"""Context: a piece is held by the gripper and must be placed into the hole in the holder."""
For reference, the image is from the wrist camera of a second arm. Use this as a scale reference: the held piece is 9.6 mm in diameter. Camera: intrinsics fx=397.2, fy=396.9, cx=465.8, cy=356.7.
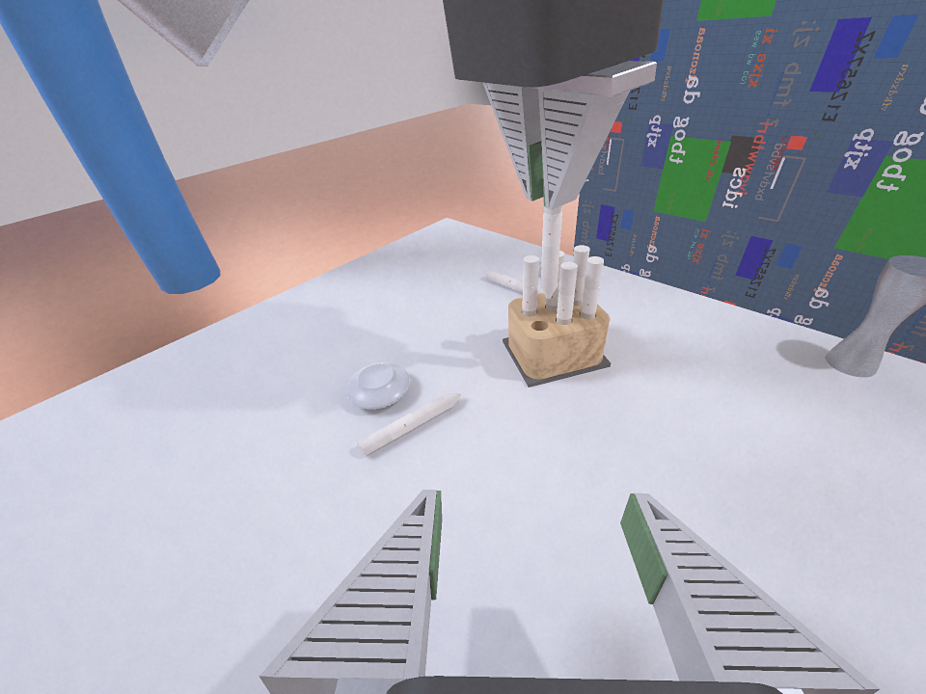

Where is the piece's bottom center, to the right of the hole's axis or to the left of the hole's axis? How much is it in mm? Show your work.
Bottom at [548, 297], hole at [539, 325]
Gap along the axis ≈ 22.1 mm
Pushed straight in, it lands at [546, 327]
Its miss has a component of 7.0 px right
Scale that way ≈ 1.57 px/mm
Offset = 7.0 / 1.57 = 4.5 mm
=> right, 4.5 mm
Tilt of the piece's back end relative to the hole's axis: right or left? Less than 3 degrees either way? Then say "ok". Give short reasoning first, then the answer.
Bottom at [548, 297]
50 mm back along its center line: [552, 217]
If it were straight, that would be at [553, 217]
The difference has a component of 1.0 px left
At about 1.94 px/mm, that's 1.0 / 1.94 = 0.5 mm
Its back end leans asin(0.5 / 50) = 1° that way, so its bottom points right
=> ok
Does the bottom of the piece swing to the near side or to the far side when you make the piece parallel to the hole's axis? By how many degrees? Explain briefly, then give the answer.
Bottom at [548, 297]
50 mm back along its center line: [552, 217]
If it were straight, that would be at [553, 217]
The difference has a component of 0.3 px to the near side
At about 0.74 px/mm, that's 0.3 / 0.74 = 0.4 mm
Its back end leans asin(0.4 / 50) = 0° that way
=> 0 degrees
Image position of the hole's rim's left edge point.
[531, 325]
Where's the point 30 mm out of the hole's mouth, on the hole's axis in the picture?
[541, 285]
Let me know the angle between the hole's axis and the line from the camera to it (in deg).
54 degrees
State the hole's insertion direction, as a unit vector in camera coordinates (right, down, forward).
[0.08, 0.76, 0.65]
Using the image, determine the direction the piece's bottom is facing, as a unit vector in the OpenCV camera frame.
[0.09, 0.75, 0.65]
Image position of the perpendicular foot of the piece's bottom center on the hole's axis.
[541, 296]
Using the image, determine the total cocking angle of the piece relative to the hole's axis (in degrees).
1 degree
